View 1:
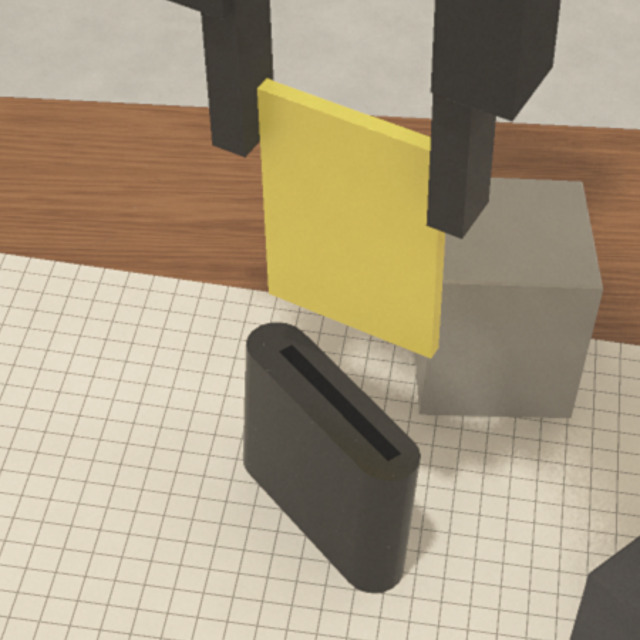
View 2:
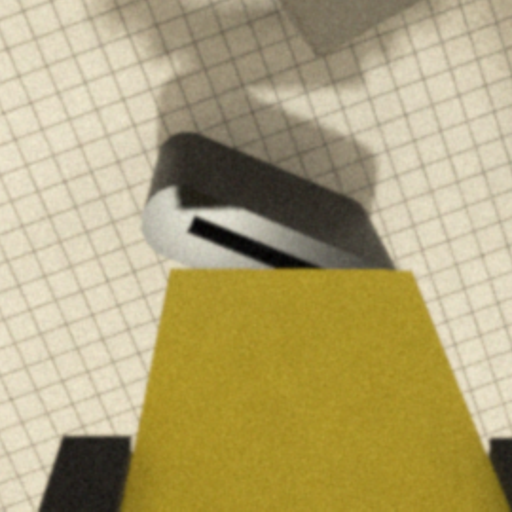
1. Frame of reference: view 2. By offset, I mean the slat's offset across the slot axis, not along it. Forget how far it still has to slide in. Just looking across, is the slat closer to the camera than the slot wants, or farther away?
closer
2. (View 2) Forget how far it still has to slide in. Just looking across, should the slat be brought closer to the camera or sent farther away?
farther away
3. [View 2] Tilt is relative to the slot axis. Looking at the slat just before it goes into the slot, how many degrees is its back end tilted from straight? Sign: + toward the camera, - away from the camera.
-3°
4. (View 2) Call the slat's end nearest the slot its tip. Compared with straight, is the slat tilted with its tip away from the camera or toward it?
It's tilted with its tip toward the camera.
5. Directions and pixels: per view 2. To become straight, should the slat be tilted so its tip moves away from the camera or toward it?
It should be tilted so its tip moves away from the camera.
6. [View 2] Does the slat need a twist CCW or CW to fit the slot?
It needs a 24° twist CW.
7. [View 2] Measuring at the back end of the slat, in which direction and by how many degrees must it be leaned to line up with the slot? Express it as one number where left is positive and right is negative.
-3°
